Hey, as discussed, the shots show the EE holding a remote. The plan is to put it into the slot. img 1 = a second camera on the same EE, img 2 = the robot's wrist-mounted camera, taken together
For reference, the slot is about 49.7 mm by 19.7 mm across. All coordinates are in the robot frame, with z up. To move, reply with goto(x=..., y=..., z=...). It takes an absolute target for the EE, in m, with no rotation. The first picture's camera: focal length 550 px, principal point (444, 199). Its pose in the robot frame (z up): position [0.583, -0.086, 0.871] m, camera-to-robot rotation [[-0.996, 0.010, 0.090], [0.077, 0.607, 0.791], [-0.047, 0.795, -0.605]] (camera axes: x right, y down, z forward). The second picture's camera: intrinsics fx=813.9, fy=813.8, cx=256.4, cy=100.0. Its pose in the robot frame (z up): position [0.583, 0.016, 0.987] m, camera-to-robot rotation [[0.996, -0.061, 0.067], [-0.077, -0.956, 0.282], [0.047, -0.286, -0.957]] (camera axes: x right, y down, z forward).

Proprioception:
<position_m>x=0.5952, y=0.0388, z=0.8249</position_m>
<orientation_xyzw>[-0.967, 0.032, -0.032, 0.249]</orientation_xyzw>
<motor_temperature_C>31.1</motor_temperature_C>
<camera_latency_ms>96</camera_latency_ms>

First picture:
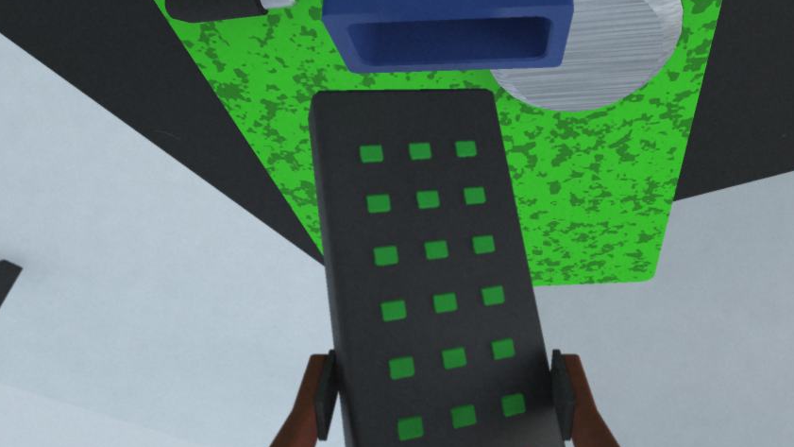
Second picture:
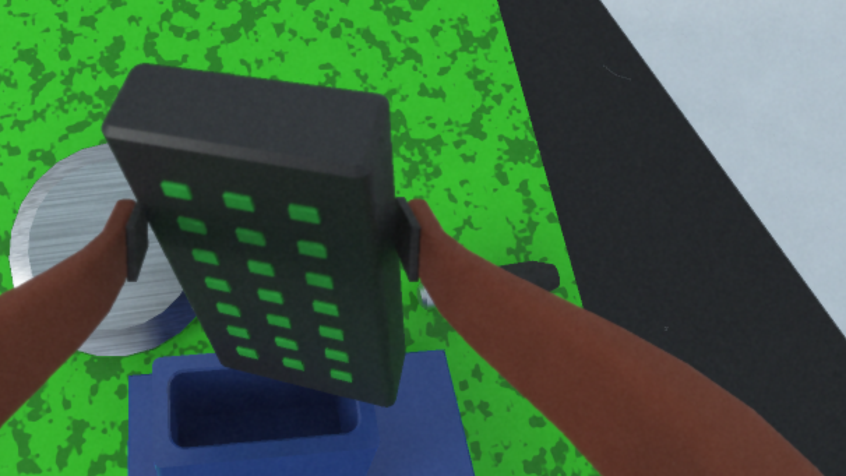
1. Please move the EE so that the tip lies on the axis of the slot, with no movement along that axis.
goto(x=0.5822, y=0.0333, z=0.8272)
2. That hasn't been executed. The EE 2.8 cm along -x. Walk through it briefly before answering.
Now at x=0.5952, y=0.0388, z=0.8249
Move by x=-0.0280, y=0.0000, z=0.0000
x: 0.5952 - 0.0280 = 0.5672
y: 0.0388 + 0.0000 = 0.0388
z: 0.8249 + 0.0000 = 0.8249
So: goto(x=0.5672, y=0.0388, z=0.8249)
